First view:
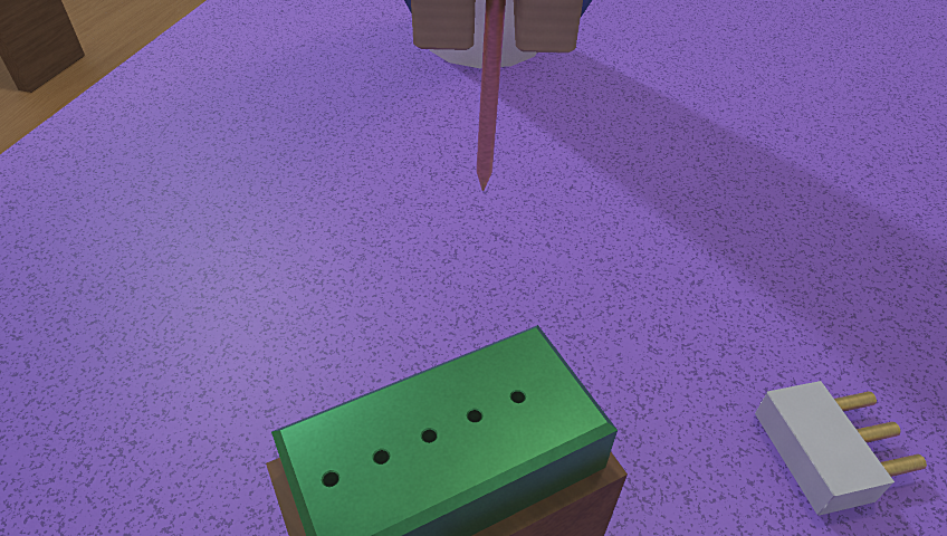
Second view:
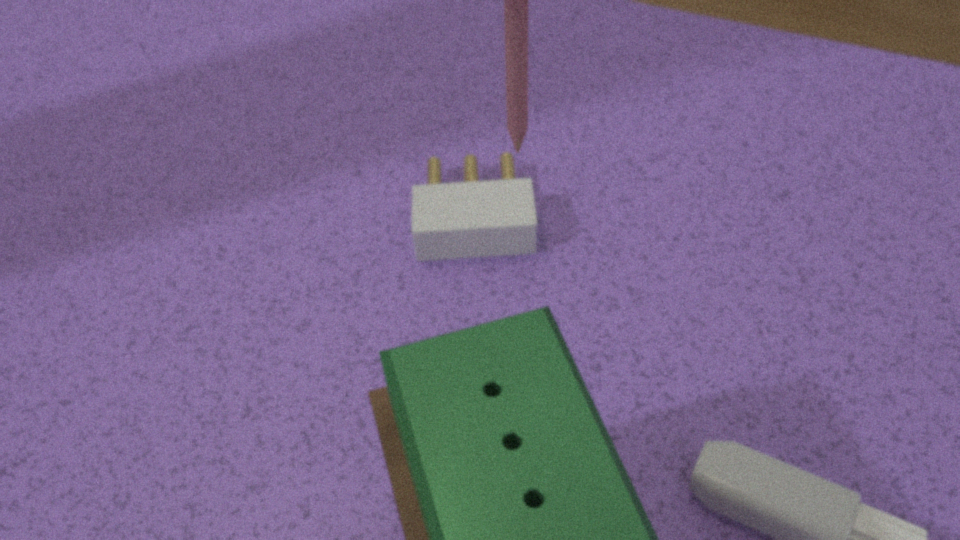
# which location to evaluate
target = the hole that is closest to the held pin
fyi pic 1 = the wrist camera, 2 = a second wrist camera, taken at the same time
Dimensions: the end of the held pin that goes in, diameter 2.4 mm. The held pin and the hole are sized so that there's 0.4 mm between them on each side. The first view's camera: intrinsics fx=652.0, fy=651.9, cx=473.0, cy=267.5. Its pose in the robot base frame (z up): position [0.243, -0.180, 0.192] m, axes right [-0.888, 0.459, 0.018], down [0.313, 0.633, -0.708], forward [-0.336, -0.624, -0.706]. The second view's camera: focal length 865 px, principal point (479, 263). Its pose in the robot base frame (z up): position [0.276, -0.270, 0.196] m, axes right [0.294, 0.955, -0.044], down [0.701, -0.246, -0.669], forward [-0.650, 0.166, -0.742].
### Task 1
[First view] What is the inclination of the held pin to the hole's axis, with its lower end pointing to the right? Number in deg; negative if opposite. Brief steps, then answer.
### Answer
Lower end at (483, 190)
20 mm back along its center line: (491, 63)
If it were straight, that would be at (487, 63)
The difference has a component of 4.1 px to the right
At about 7.98 px/mm, that's 4.1 / 7.98 = 0.5 mm
Its tail end leans asin(0.5 / 20) = 1° that way, so its lower end points to the left
Final answer: -1
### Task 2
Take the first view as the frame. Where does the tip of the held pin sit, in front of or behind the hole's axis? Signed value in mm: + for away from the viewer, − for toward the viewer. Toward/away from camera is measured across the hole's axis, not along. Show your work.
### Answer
The first view: lower end at (483, 190), hole at (474, 415)
The second view: lower end at (517, 152), hole at (512, 440)
Let g be the gap along the axis, d the offset away from the first view's camera, and s the offset to the right in the first view
s ≈ 0.0 mm
In the first view it looks 32.3 mm out along the axis: 0.54 g + 0.84 d = 32.3
In the second view it looks 1.6 mm across the axis (right is positive): -0.98 d + 0.21 s = 1.6
Solving: g = 62.4 mm, d = -1.6 mm
Final answer: -1.6
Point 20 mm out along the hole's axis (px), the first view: (476, 359)
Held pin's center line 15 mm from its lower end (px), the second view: (516, 34)
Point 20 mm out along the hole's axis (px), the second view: (510, 371)
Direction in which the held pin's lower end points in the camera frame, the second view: [0.04, 0.69, 0.72]
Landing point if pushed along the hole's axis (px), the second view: (521, 441)
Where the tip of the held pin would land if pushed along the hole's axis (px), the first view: (474, 421)
